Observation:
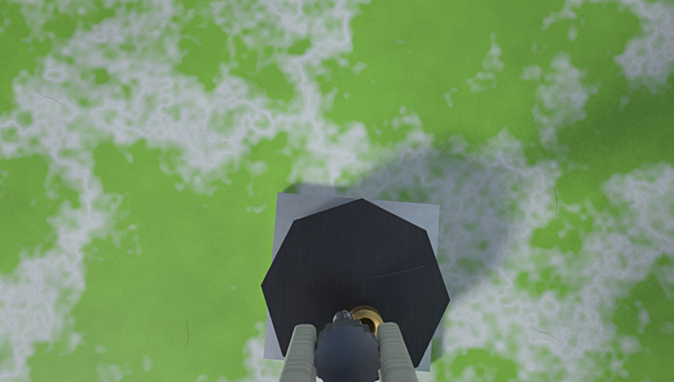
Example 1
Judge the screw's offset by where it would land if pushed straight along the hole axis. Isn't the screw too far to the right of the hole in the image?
No

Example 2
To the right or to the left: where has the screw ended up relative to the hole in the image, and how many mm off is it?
To the left, 8.1 mm

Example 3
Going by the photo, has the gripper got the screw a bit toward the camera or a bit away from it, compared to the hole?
A bit toward the camera, 6.0 mm.

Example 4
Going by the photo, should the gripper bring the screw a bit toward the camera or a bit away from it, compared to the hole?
A bit away from the camera, 6.0 mm.
